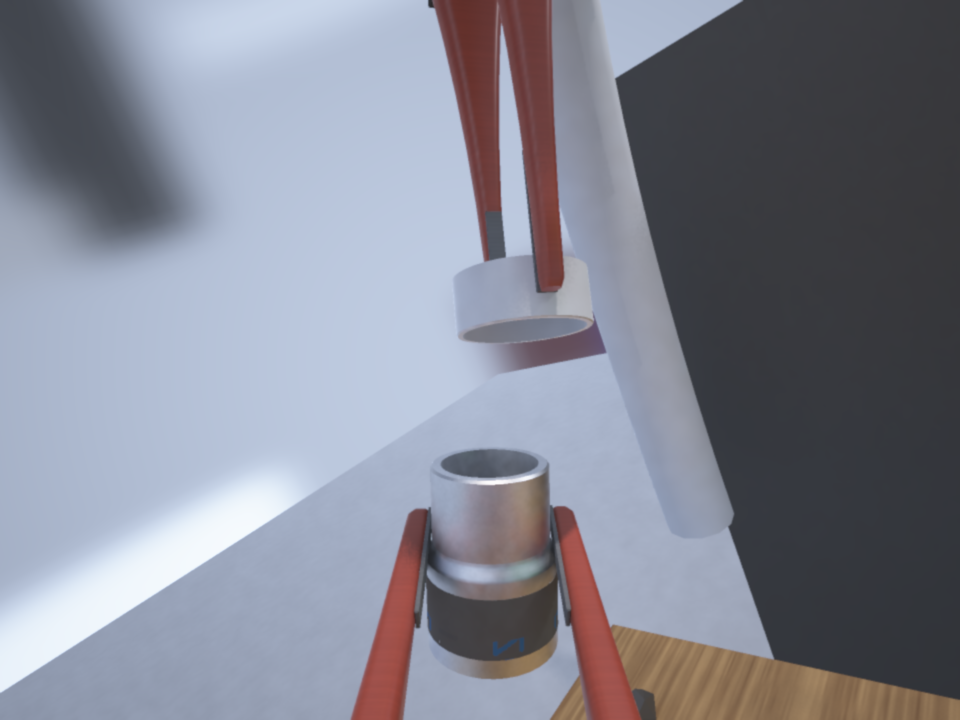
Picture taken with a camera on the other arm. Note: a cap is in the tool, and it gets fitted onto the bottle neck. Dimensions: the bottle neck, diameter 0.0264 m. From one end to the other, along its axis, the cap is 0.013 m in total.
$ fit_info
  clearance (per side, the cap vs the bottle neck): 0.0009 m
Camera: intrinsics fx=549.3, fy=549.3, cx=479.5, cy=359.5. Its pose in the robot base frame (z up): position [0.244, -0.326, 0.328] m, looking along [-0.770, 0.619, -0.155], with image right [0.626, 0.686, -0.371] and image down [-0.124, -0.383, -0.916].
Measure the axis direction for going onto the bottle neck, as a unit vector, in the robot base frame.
[-0.19, -0.30, -0.93]
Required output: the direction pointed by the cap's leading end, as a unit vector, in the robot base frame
[0.03, -0.40, -0.92]
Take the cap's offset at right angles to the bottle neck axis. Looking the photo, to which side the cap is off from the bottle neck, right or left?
Right
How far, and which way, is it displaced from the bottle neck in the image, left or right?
8 mm right
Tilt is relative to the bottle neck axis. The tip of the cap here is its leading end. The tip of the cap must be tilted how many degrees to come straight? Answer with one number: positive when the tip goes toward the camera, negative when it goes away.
-13°
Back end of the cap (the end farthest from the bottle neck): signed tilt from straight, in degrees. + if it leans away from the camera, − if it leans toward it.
13°
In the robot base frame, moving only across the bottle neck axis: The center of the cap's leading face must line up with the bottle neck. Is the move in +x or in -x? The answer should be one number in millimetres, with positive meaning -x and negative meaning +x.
1
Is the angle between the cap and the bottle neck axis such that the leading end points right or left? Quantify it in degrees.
Right, 4°
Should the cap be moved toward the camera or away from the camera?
toward the camera
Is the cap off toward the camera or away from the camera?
away from the camera
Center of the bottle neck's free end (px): (489, 462)
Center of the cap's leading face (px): (524, 331)
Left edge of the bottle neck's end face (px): (432, 462)
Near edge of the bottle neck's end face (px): (487, 480)
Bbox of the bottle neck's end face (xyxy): [432, 447, 547, 480]
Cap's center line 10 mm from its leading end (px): (520, 288)
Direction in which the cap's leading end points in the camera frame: [0.09, 0.99, -0.13]
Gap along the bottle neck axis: 28 mm
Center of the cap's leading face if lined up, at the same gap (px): (486, 334)
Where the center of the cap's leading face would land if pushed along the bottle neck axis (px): (526, 454)
